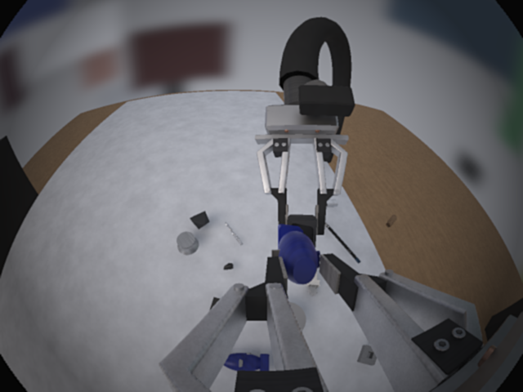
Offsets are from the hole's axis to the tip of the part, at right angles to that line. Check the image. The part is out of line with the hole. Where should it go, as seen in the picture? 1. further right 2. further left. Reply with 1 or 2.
1
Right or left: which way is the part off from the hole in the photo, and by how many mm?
Left, 11.9 mm
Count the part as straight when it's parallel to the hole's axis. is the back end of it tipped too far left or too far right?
right
